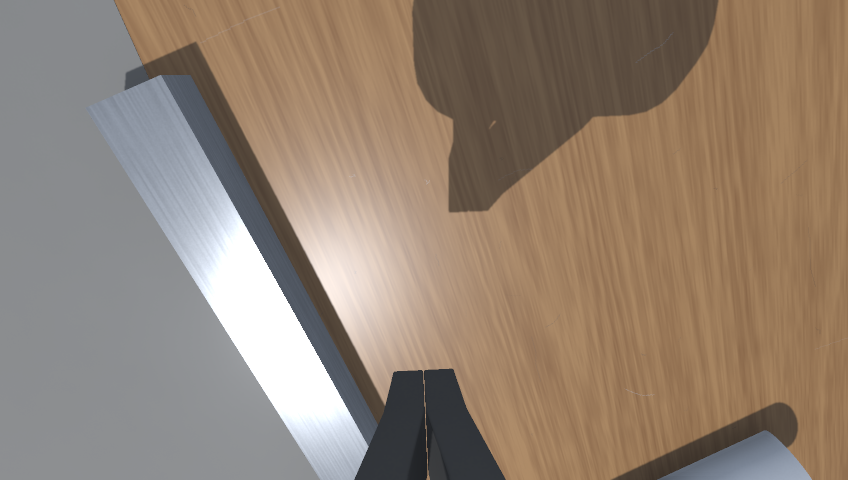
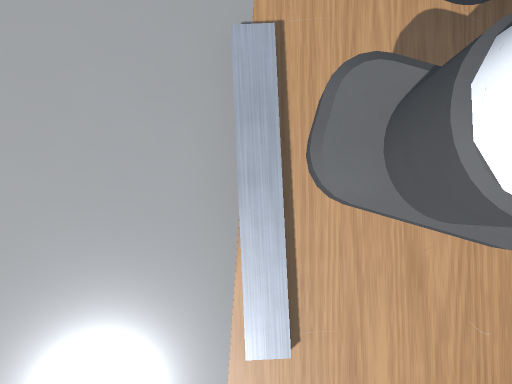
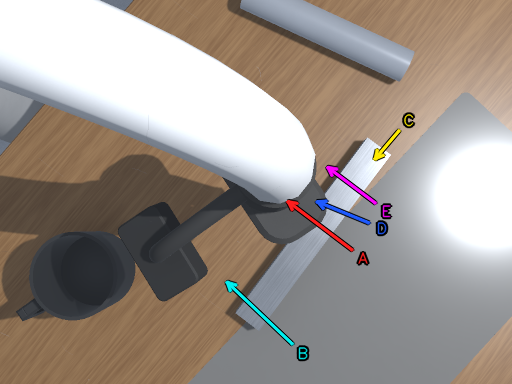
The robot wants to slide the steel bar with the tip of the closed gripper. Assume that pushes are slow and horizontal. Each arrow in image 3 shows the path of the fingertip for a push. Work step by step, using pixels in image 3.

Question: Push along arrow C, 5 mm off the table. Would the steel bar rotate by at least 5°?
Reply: Center of mass: (312, 233)
Path: (398, 130) to (375, 158)
The line of the push goes through the center of mass.
That leaves almost no lever to turn it.
Answer: No.
